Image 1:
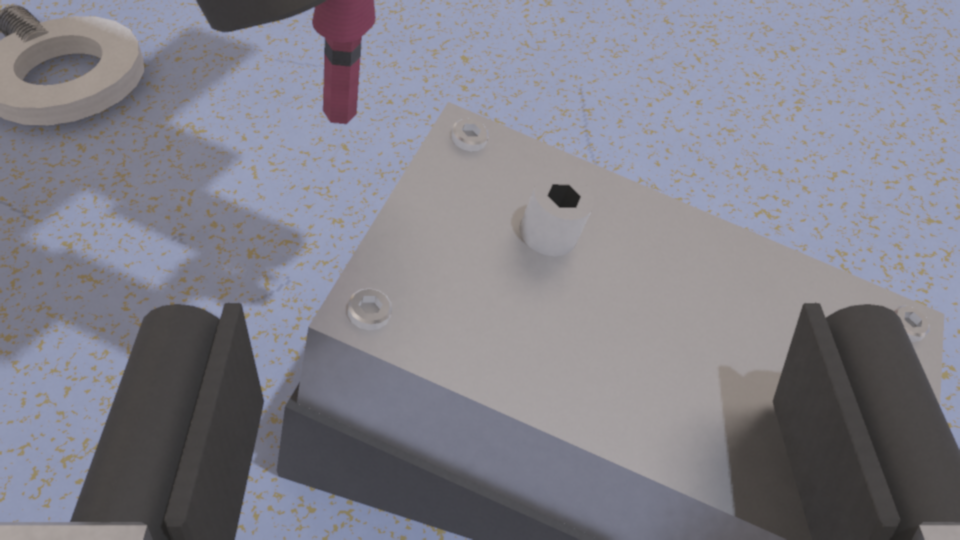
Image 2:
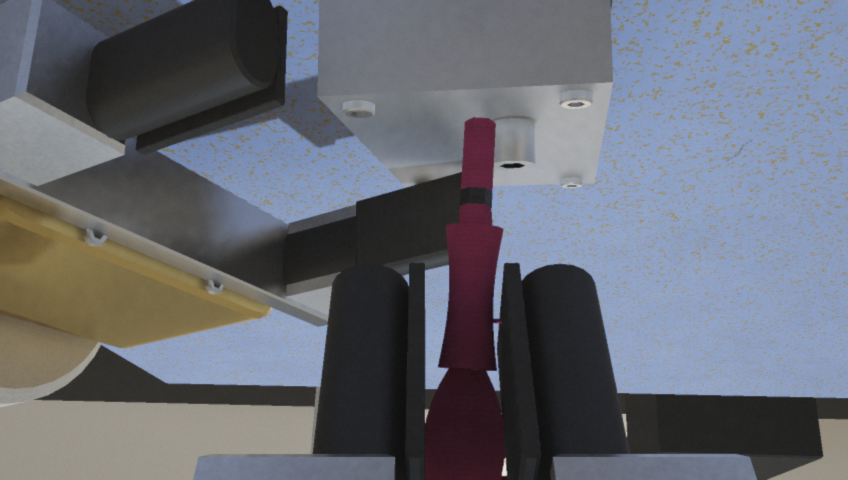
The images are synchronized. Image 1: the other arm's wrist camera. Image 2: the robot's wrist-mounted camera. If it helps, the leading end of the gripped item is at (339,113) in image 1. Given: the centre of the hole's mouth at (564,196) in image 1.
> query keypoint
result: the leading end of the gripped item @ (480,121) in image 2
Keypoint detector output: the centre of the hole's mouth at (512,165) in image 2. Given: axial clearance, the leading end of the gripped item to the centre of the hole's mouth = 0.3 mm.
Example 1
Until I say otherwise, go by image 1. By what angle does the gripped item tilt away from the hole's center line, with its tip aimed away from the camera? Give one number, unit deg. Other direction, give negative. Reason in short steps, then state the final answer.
If it were straight, the gripped item would be seen about 47° from end-on
It's seen about 45° from end-on
Its back end leans 47 - 45 = 2° towards the camera, so its tip points away from the camera
Final answer: 2

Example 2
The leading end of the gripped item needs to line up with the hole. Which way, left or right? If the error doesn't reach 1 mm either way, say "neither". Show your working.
Tip at (339,113), hole at (564,196)
Gap along the axis ≈ 0.3 mm
Pushed straight in, it lands at (339,115)
Its miss has a component of 238.3 px left
Scale that way ≈ 7.59 px/mm
Offset = 238.3 / 7.59 = 31.4 mm
Final answer: Right

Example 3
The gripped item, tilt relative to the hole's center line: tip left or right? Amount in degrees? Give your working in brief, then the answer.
Tip at (339,113)
10 mm back along its center line: (342,55)
If it were straight, that would be at (348,55)
The difference has a component of 5.2 px left
At about 8.16 px/mm, that's 5.2 / 8.16 = 0.6 mm
Its back end leans asin(0.6 / 10) = 3° that way, so its tip points right
Final answer: 3° right

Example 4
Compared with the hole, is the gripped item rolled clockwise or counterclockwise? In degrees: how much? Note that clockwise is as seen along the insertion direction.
9° clockwise

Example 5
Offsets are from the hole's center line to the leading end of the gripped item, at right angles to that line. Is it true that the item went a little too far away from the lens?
Yes
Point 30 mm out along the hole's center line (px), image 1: (643,13)
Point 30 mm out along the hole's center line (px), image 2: (514,334)
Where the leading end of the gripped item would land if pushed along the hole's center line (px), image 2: (480,119)
